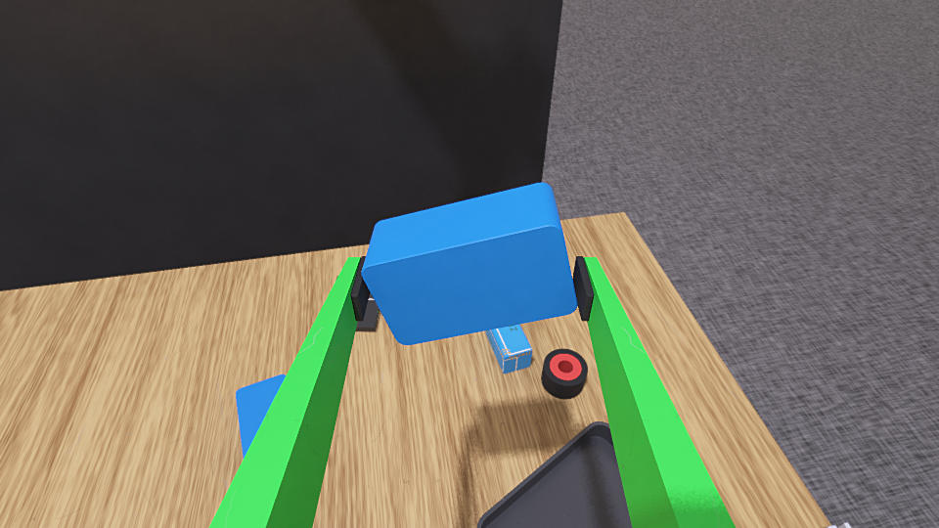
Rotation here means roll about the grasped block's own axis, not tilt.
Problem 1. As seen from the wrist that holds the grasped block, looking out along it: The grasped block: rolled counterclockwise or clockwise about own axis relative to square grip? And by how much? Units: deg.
16° counterclockwise
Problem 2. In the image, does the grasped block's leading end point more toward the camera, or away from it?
Away
